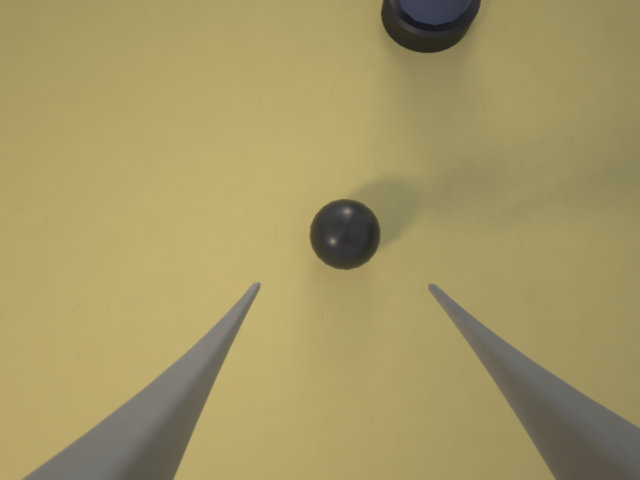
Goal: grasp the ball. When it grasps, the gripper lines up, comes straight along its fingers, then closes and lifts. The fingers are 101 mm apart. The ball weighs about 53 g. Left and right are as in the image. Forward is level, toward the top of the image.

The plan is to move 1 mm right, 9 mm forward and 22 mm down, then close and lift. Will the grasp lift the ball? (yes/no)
no
